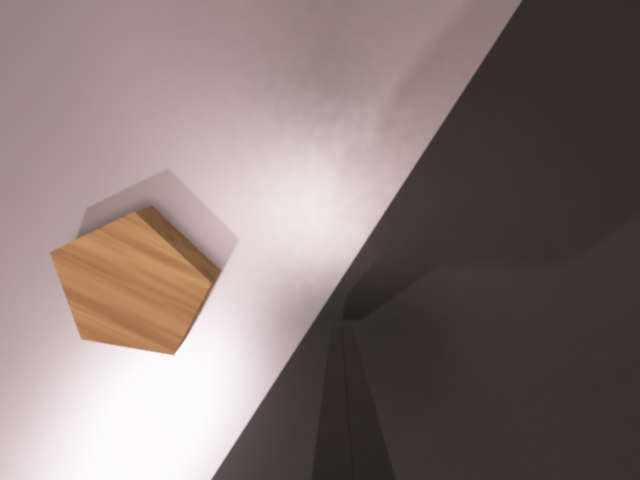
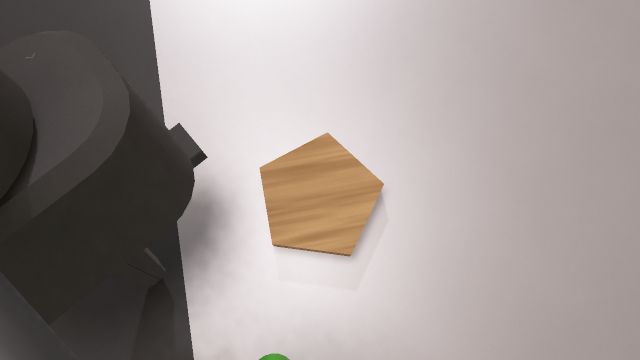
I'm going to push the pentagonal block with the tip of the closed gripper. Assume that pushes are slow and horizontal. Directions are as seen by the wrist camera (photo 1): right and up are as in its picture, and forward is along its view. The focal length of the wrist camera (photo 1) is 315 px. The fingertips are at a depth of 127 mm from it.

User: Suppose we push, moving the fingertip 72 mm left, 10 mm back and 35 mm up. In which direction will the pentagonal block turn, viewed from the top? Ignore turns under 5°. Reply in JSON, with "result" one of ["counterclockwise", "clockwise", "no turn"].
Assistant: {"result": "counterclockwise"}

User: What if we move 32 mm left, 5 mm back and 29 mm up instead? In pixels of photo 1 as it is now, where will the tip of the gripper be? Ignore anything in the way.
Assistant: (258, 262)
